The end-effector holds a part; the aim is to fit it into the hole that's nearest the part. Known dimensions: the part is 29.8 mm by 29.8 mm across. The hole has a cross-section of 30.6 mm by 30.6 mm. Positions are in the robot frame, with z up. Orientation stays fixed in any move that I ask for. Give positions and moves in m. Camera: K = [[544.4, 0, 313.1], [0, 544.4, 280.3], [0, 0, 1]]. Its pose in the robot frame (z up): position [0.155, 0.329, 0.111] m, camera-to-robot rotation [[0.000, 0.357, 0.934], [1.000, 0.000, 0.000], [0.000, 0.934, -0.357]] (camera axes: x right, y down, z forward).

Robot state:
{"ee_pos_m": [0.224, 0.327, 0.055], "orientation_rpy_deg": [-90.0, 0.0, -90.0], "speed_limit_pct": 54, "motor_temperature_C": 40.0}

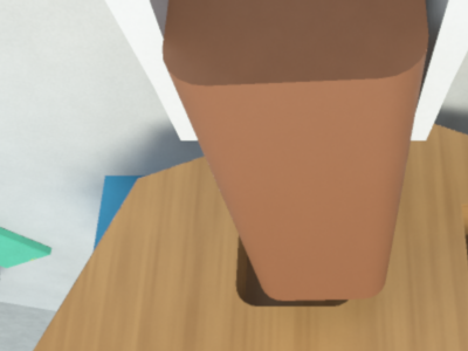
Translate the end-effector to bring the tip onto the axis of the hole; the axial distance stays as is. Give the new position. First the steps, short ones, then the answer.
Now at [0.224, 0.327, 0.055]
Move by [0.000, -0.007, -0.002]
x: 0.224 + 0.000 = 0.224
y: 0.327 - 0.007 = 0.320
z: 0.055 - 0.002 = 0.053
So: [0.224, 0.320, 0.053]
